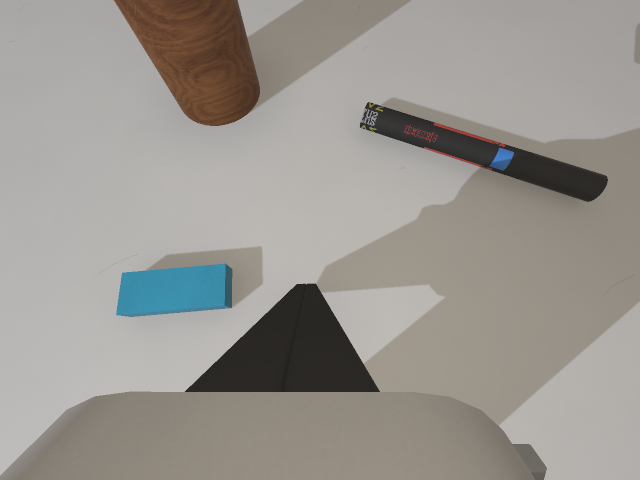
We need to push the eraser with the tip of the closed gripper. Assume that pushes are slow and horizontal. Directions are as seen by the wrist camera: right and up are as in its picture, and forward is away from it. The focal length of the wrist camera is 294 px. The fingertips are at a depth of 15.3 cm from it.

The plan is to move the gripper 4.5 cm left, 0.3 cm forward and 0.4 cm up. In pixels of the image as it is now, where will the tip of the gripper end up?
(222, 282)

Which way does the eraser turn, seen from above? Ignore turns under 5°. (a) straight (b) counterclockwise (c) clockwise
a
